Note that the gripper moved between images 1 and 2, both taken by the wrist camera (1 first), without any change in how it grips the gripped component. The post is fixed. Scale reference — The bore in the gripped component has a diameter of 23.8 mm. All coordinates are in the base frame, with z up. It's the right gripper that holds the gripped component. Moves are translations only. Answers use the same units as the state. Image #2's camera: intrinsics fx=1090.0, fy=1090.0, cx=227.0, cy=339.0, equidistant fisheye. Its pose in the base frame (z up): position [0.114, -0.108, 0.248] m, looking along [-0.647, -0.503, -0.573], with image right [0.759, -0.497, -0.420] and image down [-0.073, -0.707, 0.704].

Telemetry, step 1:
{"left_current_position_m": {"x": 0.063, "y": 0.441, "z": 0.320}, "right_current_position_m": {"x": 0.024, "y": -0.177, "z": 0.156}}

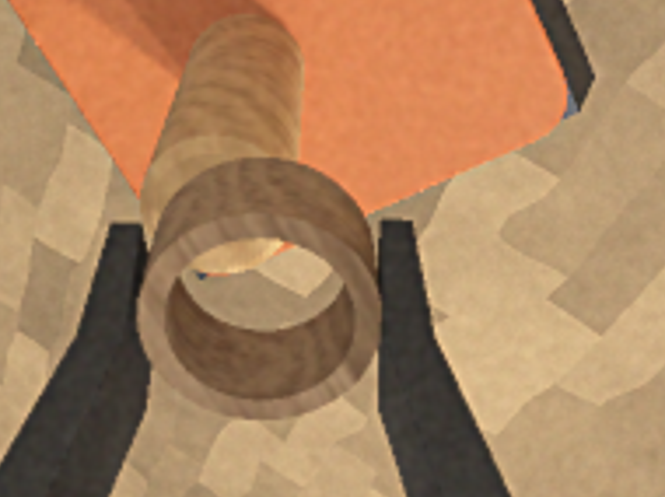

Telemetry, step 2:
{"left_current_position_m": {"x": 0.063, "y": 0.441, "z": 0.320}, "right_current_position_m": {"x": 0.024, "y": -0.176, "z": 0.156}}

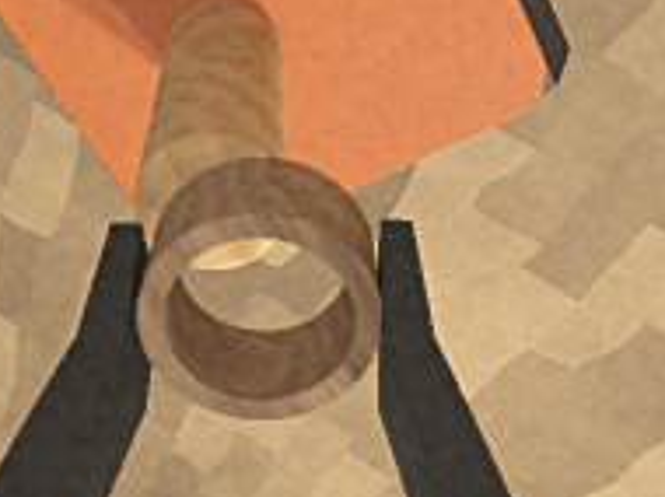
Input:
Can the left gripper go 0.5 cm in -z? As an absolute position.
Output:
{"x": 0.063, "y": 0.441, "z": 0.315}
